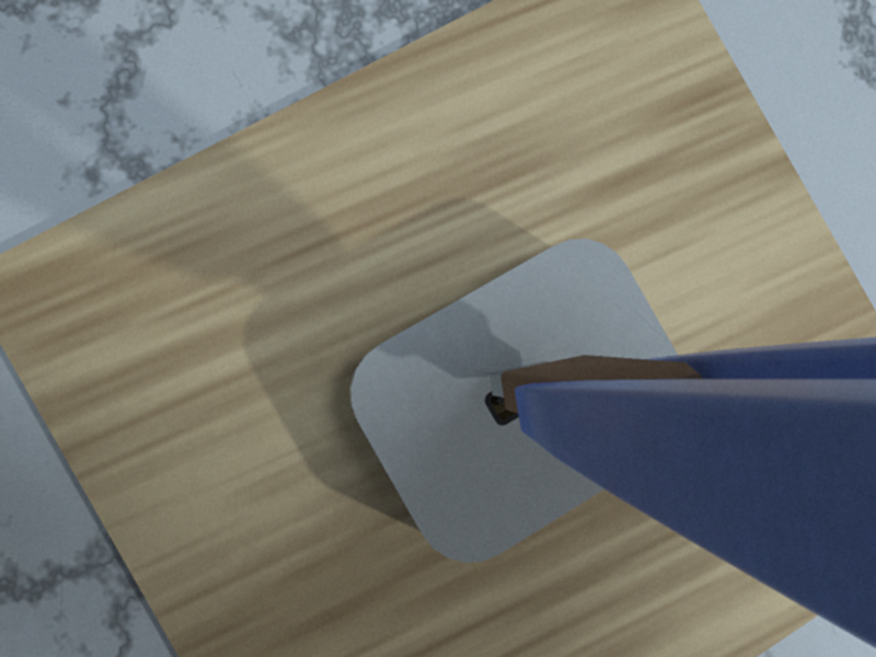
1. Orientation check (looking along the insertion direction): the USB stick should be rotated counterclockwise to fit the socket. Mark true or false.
True
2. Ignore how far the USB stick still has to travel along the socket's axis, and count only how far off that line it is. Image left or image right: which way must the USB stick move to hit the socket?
Image right
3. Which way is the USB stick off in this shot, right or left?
It's off to the left.
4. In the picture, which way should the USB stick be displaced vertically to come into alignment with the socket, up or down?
Down
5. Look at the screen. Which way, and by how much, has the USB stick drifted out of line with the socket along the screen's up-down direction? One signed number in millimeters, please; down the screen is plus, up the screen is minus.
-3 mm
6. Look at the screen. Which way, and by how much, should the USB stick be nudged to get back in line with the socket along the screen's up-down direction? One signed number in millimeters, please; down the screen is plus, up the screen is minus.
+3 mm
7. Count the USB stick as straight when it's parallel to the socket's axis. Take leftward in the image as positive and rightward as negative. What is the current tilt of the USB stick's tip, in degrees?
12.2°
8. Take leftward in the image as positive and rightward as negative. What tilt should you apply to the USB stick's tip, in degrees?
-12.2°
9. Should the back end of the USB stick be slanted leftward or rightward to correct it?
It should be slanted leftward.
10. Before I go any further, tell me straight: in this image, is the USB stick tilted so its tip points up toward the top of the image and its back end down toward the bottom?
Yes
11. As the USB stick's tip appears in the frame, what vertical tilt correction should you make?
Tip tilted down
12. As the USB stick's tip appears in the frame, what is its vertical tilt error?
Tip tilted up
